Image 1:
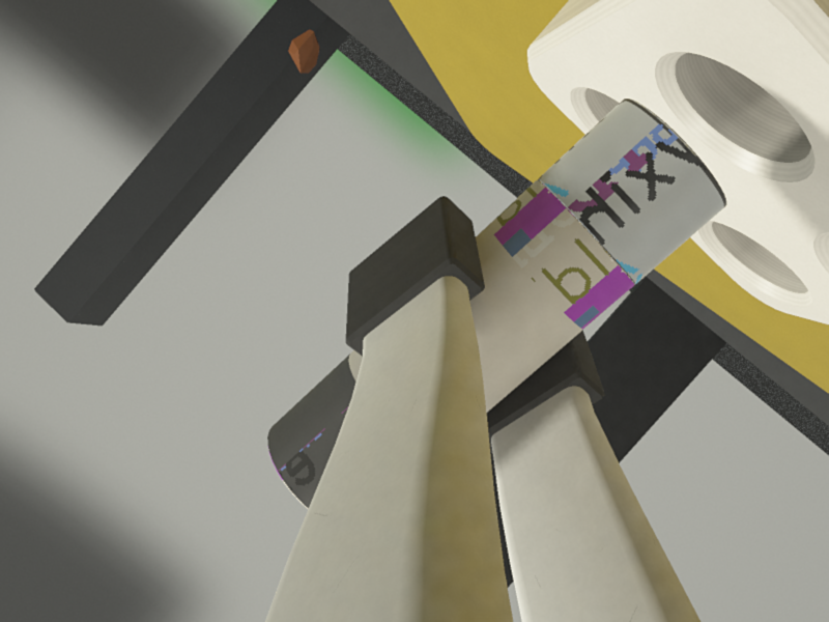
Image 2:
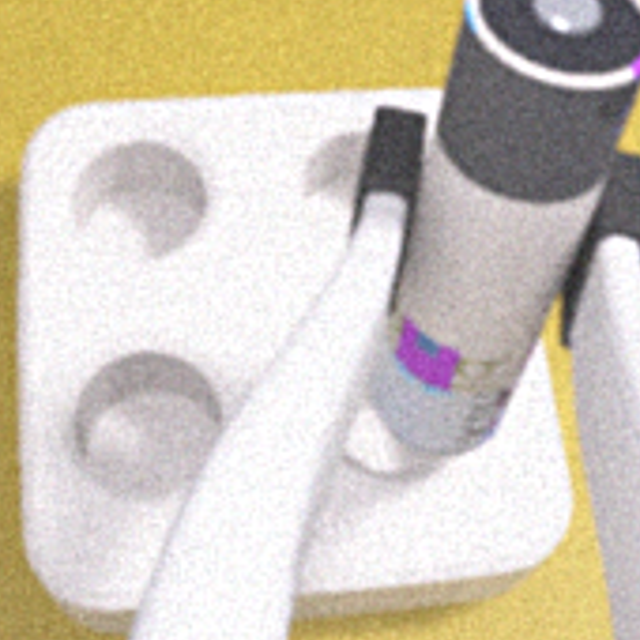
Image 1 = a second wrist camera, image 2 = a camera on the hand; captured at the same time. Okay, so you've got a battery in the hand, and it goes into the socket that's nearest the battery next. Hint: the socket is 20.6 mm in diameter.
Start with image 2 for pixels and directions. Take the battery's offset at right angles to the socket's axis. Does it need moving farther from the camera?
Yes.
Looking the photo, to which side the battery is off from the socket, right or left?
Right
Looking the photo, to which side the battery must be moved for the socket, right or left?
Left
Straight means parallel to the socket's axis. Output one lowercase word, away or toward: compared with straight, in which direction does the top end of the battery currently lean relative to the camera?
away
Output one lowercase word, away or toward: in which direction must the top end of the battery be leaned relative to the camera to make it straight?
toward
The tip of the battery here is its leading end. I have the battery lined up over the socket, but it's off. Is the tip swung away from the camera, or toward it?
Toward the camera.
